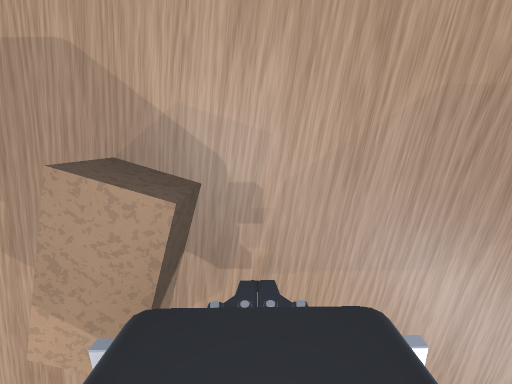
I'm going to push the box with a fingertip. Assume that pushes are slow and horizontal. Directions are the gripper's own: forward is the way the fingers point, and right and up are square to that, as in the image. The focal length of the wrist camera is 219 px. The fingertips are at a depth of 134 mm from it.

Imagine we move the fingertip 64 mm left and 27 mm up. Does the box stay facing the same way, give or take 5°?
No

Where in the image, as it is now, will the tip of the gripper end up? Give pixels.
(146, 248)

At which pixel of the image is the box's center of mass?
(122, 262)

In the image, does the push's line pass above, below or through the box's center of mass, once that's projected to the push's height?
Above it

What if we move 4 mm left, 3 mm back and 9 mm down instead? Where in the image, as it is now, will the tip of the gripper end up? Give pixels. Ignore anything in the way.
(251, 304)
